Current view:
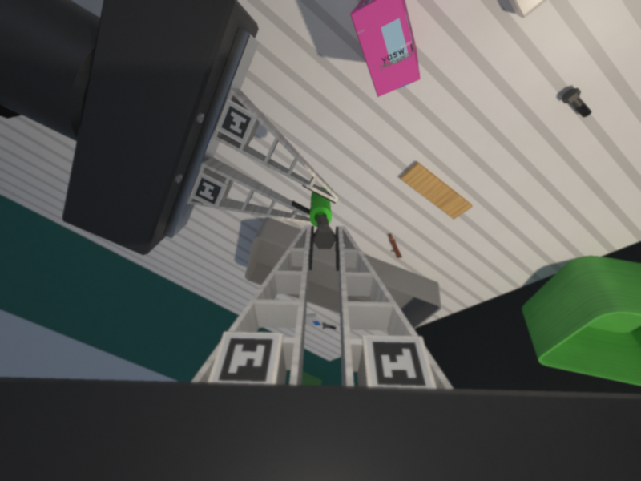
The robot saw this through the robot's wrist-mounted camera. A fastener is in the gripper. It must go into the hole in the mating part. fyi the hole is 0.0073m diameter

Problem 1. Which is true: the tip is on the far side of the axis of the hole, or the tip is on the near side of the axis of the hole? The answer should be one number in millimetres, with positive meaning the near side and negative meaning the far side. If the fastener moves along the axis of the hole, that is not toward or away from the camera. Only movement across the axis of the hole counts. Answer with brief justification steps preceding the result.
Tip at (322, 220), hole at (320, 217)
Gap along the axis ≈ 14.2 mm
Pushed straight in, it lands at (322, 211)
Its miss has a component of 6.6 px to the near side
Scale that way ≈ 1.65 px/mm
Offset = 6.6 / 1.65 = 4.0 mm
Answer: 4.0
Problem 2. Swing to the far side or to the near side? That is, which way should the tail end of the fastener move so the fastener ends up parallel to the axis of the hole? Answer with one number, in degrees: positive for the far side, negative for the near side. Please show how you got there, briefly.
Tip at (322, 220)
20 mm back along its center line: (324, 236)
If it were straight, that would be at (323, 237)
The difference has a component of 0.5 px to the near side
At about 1.96 px/mm, that's 0.5 / 1.96 = 0.3 mm
Its tail end leans asin(0.3 / 20) = 1° that way, so its tip points to the far side
Answer: 1
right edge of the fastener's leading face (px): (328, 220)
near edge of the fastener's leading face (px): (322, 215)
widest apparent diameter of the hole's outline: 13 px
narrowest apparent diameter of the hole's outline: 12 px
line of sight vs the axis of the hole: 22 degrees
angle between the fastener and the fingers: 14 degrees
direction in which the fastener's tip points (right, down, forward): [-0.03, -0.43, 0.90]
